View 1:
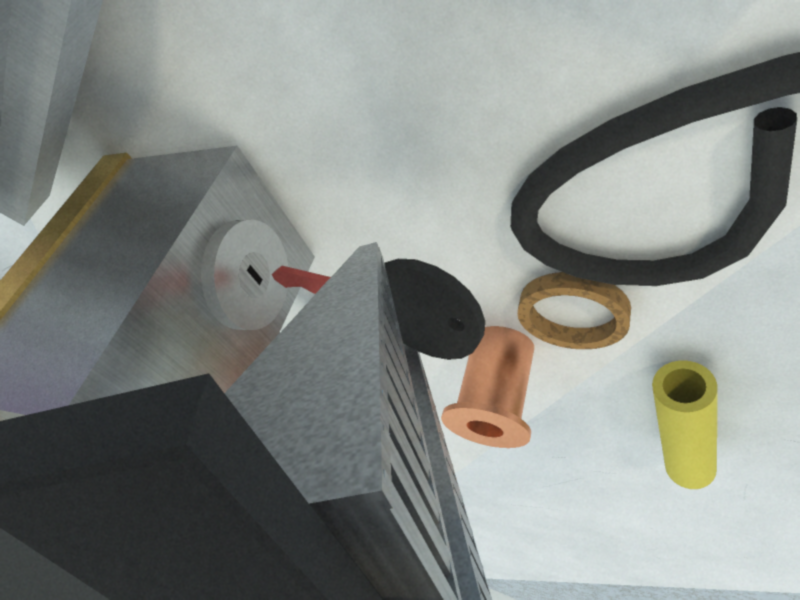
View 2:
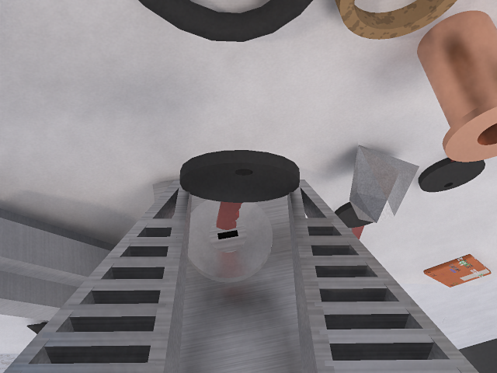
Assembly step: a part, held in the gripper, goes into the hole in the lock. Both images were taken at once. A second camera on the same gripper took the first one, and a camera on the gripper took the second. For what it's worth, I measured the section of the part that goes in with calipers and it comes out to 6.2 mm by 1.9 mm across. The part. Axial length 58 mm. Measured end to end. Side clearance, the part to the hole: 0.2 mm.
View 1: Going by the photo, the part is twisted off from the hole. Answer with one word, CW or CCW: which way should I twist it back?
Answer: CCW
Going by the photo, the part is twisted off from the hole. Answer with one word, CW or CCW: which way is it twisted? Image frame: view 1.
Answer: CW
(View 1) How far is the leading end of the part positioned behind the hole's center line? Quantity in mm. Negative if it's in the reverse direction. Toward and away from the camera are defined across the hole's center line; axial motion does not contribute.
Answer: -0.6
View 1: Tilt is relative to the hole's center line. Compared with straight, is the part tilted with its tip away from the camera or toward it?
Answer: It's tilted with its tip away from the camera.
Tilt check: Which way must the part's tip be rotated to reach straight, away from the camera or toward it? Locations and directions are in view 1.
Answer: The tip must be rotated 3° toward the camera.
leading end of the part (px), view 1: [274, 274]
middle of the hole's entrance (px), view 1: [254, 275]
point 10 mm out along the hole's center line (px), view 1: [285, 275]
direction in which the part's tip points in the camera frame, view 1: [-0.86, -0.21, 0.47]
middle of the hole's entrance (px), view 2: [227, 234]
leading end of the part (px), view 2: [225, 226]
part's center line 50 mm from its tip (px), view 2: [242, 169]
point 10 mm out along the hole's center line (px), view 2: [227, 222]
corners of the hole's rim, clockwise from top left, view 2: [217, 233], [237, 229], [238, 236], [218, 239]
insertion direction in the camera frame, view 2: [-0.01, 0.47, 0.88]
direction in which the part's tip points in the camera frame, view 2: [-0.12, 0.33, 0.94]
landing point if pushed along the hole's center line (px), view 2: [226, 235]
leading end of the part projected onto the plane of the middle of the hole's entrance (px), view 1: [253, 274]
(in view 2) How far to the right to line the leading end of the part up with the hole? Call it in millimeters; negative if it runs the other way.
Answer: 0.5
